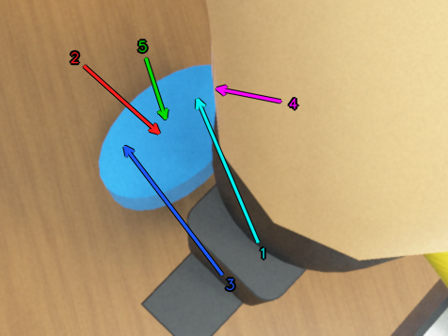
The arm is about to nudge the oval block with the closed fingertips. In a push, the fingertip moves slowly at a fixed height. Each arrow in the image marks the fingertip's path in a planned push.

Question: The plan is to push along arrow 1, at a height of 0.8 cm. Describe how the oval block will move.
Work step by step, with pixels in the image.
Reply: The push goes from (257, 241) to (197, 99).
In the image, it goes mostly up.
The center of mass is at (173, 140). Projected to the push's height, it's at (173, 145).
The push's line passes right of the center of mass.
Pushing up, right of the center of mass, turns it counterclockwise.
Answer: It slides, and turns counterclockwise by about 40° (seen from above).
